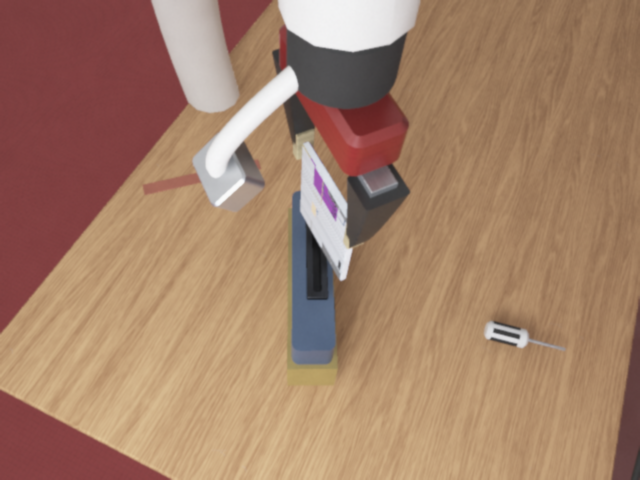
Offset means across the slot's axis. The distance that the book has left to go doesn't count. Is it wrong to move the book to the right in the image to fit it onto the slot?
Yes
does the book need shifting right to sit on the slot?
no
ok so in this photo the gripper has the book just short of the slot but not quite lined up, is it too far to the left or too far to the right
too far to the right
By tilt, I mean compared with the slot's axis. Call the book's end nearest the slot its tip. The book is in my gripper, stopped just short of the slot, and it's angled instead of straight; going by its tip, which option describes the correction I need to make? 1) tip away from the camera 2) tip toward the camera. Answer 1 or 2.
2
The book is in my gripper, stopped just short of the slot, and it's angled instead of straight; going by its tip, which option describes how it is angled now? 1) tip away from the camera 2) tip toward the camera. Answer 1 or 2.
1
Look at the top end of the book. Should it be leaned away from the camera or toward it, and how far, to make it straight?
Away from the camera, 3.5 degrees
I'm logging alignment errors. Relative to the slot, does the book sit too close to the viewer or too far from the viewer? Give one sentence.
It sits too far from the viewer.
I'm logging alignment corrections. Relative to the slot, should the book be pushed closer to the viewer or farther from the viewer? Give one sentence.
It should be pushed closer to the viewer.
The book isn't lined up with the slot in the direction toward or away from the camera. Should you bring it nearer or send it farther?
Nearer
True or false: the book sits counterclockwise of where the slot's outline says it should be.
True.
